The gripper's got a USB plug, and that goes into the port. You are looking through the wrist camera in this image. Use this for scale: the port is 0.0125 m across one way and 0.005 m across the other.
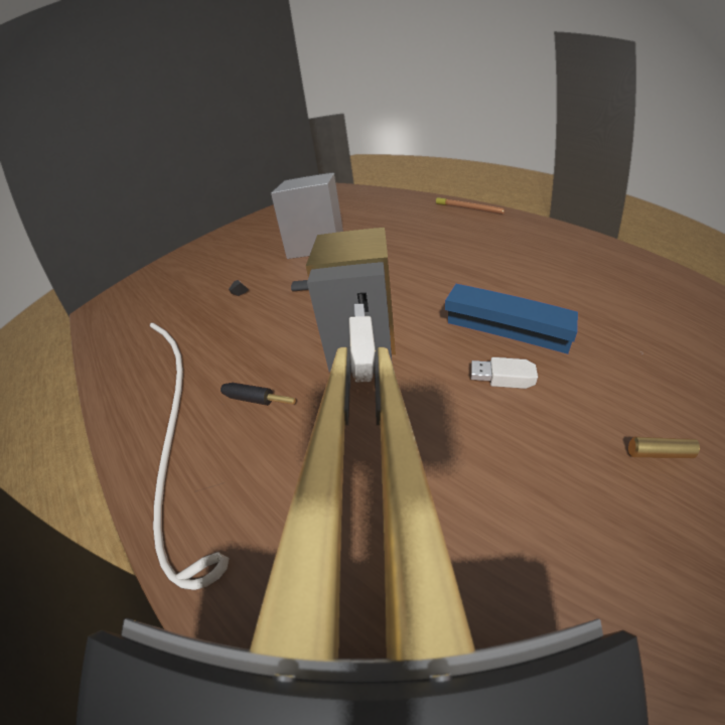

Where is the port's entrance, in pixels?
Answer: (363, 302)

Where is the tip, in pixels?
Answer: (358, 313)

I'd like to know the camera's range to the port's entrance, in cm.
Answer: 18.2 cm

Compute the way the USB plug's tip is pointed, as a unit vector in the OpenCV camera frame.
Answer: [-0.06, -0.72, 0.69]

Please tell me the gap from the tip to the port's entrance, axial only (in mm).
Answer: 12.7

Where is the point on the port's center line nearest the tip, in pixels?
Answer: (362, 316)

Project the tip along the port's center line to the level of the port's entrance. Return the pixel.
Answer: (359, 300)

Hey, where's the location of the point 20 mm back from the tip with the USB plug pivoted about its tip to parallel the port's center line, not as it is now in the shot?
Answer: (357, 338)

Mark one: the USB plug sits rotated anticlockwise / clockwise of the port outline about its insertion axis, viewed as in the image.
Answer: clockwise

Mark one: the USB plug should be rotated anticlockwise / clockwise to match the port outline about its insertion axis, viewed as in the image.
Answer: anticlockwise

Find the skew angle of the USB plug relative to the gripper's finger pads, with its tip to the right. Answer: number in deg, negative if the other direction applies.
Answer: -3

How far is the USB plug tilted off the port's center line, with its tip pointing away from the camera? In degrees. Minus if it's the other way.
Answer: -4

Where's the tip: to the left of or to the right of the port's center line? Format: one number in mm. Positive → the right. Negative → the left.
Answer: -1.9

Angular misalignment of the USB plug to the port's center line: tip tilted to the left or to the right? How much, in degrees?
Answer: 5 degrees left

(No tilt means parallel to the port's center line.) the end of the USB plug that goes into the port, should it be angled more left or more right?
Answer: right
